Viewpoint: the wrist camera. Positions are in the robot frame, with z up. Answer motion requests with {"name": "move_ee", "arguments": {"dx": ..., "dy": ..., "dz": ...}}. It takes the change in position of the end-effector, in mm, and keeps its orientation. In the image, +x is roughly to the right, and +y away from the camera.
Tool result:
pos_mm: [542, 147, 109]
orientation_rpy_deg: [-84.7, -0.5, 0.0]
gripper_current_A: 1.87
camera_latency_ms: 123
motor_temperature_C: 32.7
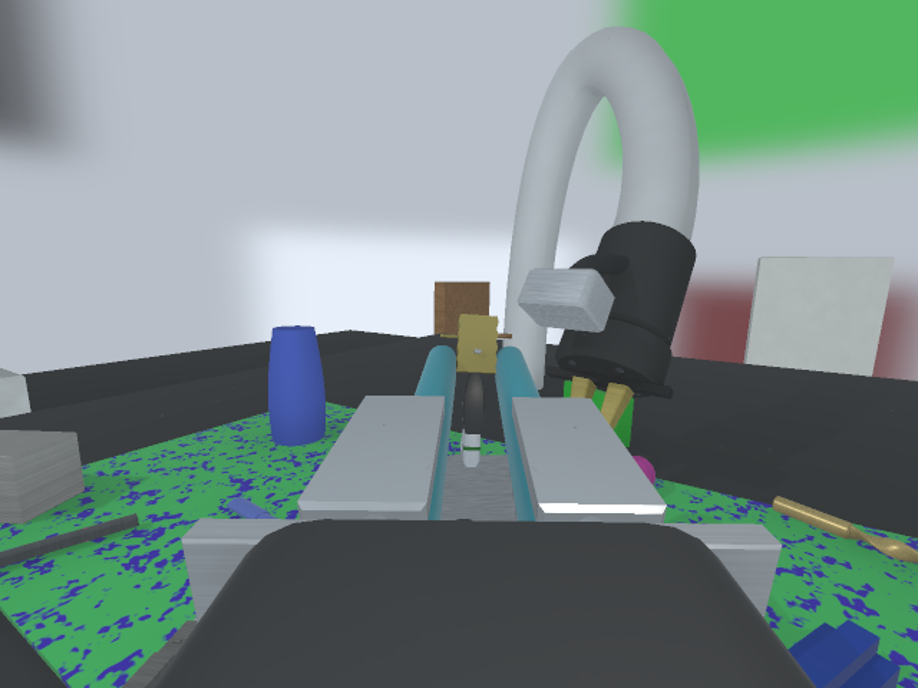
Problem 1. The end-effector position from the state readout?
[542, 147, 109]
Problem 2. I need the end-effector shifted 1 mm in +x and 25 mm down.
{"name": "move_ee", "arguments": {"dx": 1, "dy": 0, "dz": -25}}
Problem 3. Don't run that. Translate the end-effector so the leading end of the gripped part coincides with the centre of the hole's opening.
{"name": "move_ee", "arguments": {"dx": -2, "dy": 0, "dz": -26}}
